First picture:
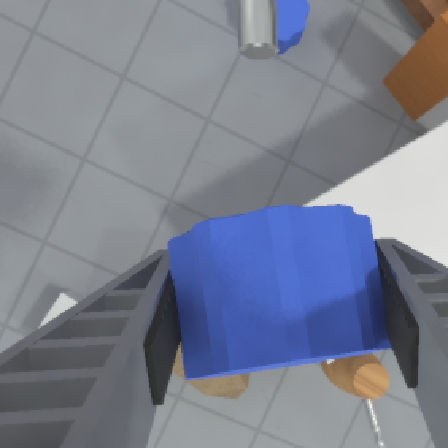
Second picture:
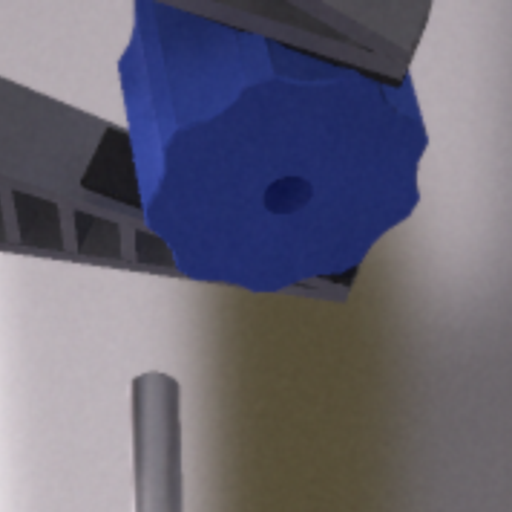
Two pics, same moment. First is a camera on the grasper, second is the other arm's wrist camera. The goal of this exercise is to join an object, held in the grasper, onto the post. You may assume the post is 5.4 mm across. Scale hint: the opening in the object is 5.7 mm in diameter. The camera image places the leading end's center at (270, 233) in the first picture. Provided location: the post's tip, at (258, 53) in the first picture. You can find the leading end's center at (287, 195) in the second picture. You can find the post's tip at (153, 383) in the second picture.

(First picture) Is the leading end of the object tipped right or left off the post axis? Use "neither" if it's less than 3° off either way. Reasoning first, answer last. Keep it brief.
Leading end at (270, 233)
20 mm back along its center line: (288, 356)
If it were straight, that would be at (277, 357)
The difference has a component of 11.4 px right
At about 6.3 px/mm, that's 11.4 / 6.3 = 1.8 mm
Its tail end leans asin(1.8 / 20) = 5° that way, so its leading end points left
=> Left

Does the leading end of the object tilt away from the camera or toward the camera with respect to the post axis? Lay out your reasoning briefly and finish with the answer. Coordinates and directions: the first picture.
If it were straight, the object would be seen about 84° from end-on
It's seen about 77° from end-on
Its tail end leans 84 - 77 = 7° toward the camera, so its leading end points away from the camera
=> Away

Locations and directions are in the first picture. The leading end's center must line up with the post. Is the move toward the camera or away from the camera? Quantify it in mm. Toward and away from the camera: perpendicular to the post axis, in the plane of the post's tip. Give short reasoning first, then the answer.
The first picture: leading end at (270, 233), post at (258, 53)
The second picture: leading end at (287, 195), post at (153, 383)
Let g be the gap along the axis, d the offset away from the first picture's camera, and s the offset to the right in the first picture
s ≈ 0.2 mm
In the first picture it looks 26.9 mm out along the axis: 0.93 g + 0.35 d = 26.9
In the second picture it looks 15.3 mm across the axis (right is positive): 1.0 d + 0.01 s = 15.3
Solving: g = 23.2 mm, d = 15.3 mm
=> Toward, 15.3 mm

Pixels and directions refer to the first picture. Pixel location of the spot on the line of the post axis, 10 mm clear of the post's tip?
(263, 127)

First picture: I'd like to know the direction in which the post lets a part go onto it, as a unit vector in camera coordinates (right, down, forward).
[-0.05, -1.00, -0.02]

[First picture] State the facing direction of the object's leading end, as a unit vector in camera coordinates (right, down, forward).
[-0.16, -0.98, 0.10]

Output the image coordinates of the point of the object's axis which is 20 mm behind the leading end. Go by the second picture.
(256, 59)

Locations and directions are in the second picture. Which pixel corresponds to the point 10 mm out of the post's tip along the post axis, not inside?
(152, 299)

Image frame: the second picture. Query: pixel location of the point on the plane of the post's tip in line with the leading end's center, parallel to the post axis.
(297, 382)

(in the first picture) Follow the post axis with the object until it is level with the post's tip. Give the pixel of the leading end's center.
(262, 89)
